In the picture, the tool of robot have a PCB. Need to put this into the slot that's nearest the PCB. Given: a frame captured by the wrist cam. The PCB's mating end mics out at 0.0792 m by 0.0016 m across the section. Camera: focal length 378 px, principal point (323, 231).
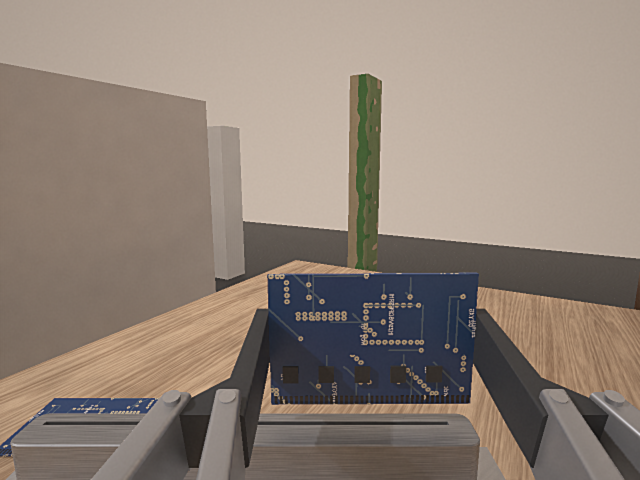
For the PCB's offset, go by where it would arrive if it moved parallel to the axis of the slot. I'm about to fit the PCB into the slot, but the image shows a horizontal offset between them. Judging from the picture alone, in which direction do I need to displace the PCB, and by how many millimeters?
Left, 8 mm.
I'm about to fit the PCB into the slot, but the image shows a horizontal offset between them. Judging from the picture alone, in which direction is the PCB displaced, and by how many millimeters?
Right, 8 mm.
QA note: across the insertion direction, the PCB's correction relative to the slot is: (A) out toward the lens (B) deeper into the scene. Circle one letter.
A
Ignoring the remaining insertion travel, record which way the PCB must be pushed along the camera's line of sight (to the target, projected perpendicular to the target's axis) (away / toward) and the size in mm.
Toward, 1 mm
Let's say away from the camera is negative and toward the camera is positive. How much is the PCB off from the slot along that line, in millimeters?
-1 mm
